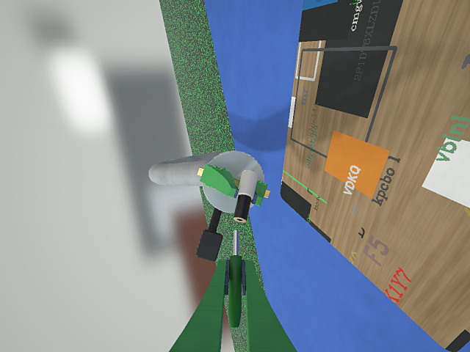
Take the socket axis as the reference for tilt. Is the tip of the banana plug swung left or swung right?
It's swung left.
